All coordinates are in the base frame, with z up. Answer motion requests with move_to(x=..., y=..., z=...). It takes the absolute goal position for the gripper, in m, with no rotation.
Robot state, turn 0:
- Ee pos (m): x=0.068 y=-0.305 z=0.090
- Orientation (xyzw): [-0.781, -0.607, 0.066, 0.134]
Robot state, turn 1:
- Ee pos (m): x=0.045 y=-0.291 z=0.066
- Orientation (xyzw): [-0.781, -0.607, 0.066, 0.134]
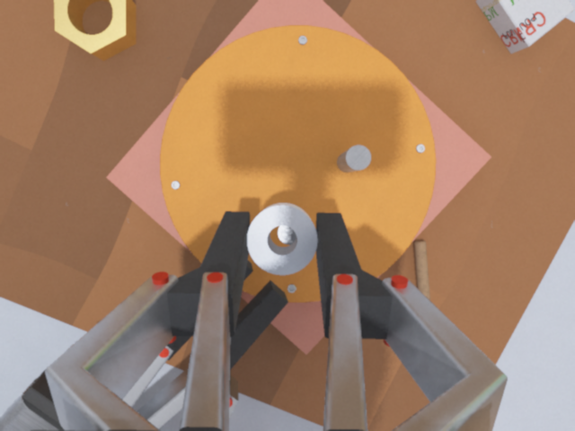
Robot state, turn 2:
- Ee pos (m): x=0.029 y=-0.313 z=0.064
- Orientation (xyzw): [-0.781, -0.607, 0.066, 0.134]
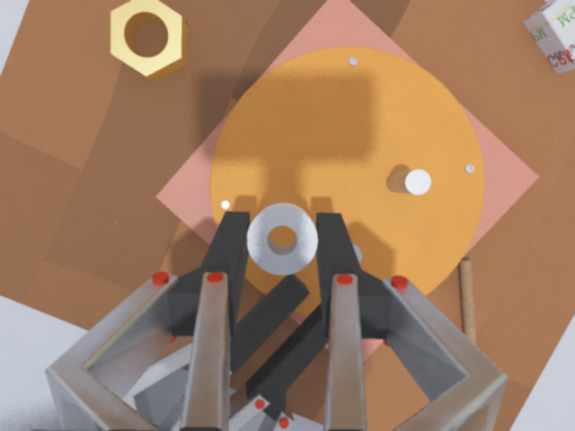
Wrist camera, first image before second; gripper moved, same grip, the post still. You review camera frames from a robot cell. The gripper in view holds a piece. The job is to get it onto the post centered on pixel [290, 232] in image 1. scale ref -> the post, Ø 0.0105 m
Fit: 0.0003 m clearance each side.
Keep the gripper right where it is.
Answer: move_to(x=0.029, y=-0.313, z=0.064)

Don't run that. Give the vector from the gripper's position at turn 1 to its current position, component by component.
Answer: x=-0.016 y=-0.022 z=-0.002

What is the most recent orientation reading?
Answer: [-0.781, -0.607, 0.066, 0.134]
